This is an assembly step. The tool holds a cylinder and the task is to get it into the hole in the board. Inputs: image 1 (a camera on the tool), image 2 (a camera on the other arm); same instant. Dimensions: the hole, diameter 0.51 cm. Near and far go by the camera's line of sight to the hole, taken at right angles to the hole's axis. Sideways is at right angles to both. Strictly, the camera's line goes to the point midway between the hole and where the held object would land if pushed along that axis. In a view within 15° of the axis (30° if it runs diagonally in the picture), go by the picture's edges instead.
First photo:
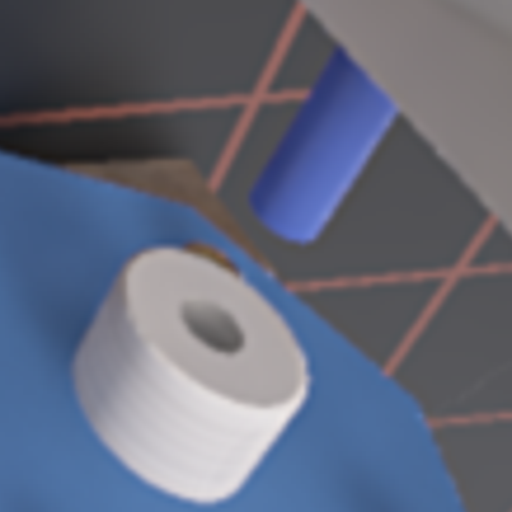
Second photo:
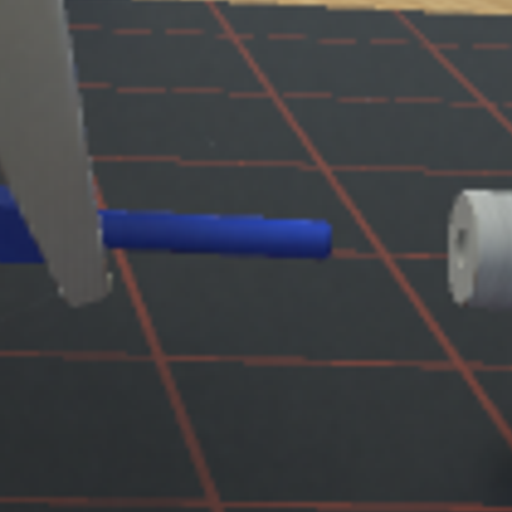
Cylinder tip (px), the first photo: (279, 216)
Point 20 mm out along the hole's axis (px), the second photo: (304, 239)
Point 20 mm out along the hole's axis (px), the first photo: (293, 194)
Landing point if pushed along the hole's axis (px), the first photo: (211, 324)
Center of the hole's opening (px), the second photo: (461, 248)
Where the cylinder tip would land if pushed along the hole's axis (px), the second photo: (461, 248)
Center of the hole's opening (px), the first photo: (211, 324)
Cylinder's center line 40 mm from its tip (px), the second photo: (10, 224)
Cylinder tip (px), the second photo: (329, 241)
